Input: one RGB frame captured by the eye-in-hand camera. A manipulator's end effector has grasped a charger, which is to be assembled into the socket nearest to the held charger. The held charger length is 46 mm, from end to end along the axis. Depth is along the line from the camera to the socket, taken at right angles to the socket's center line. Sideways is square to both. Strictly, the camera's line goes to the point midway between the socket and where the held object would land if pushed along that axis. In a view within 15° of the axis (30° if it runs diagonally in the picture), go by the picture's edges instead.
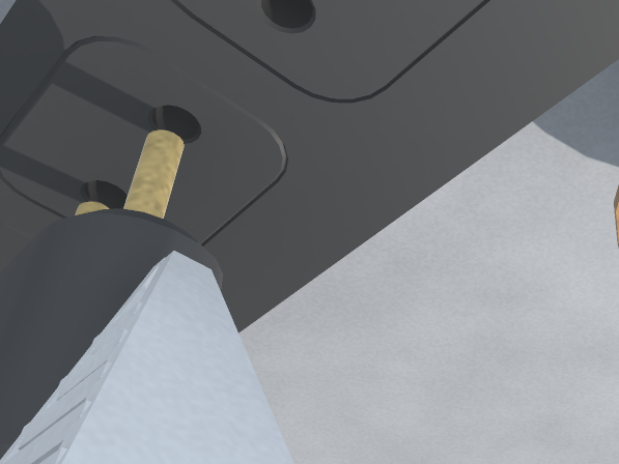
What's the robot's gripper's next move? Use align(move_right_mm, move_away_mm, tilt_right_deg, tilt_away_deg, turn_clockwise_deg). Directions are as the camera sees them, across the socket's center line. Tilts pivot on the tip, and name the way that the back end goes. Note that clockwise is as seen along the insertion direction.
align(0.2, -1.1, -6, -2, -1)
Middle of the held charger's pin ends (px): [129, 175]
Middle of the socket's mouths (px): [138, 162]
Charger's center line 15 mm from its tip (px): [97, 272]
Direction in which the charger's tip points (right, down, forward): [-0.03, -0.77, 0.63]
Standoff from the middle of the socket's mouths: 1.6 mm
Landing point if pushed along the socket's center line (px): [134, 166]
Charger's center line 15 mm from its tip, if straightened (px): [84, 266]
